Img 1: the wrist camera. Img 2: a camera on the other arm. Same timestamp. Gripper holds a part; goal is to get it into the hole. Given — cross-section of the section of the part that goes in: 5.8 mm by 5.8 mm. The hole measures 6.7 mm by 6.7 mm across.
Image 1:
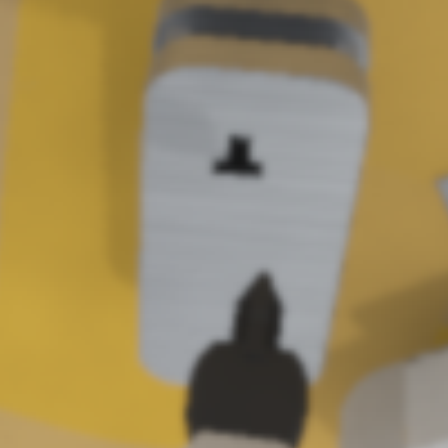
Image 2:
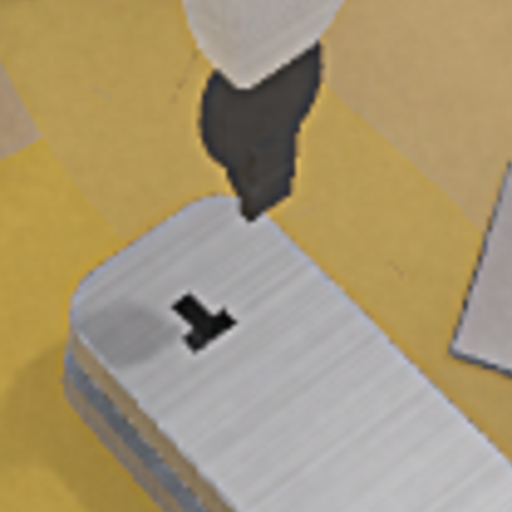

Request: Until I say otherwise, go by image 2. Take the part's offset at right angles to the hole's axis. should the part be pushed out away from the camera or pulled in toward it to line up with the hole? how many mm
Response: pulled in toward the camera, 3.2 mm
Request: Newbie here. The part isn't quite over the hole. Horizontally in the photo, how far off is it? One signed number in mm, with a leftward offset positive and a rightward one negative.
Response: -2.7 mm
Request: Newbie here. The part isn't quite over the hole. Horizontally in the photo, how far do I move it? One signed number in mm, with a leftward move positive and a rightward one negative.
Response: +2.7 mm
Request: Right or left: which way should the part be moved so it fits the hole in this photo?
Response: left
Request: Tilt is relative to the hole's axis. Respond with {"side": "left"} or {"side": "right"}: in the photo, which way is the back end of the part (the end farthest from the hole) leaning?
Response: {"side": "left"}
